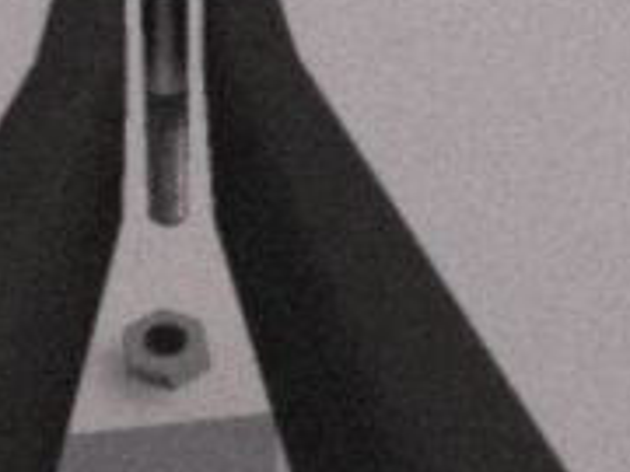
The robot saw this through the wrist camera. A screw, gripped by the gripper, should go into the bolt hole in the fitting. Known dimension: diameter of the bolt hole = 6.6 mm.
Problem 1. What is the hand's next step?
Tilt the screw's rear end 3 degrees away from the camera, pivoting on its tip. Move the screw 0.002 m left and 0.003 m toward the camera. Then guide it straight in.
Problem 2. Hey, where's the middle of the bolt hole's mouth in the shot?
(165, 339)
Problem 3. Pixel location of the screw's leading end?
(168, 213)
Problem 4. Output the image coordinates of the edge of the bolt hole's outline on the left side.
(142, 340)
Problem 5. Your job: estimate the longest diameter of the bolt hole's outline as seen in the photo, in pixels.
46
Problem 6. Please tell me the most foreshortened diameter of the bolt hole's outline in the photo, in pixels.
34
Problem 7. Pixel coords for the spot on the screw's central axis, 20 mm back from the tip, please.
(166, 95)
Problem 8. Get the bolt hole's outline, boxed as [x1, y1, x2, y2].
[142, 323, 188, 357]
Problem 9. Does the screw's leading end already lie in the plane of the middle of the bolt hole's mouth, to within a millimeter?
No
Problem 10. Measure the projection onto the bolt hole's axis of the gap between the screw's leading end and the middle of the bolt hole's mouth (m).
0.021
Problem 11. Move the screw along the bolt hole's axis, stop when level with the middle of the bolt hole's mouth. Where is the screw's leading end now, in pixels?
(175, 325)
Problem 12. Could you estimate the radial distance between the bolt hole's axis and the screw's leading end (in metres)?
0.003
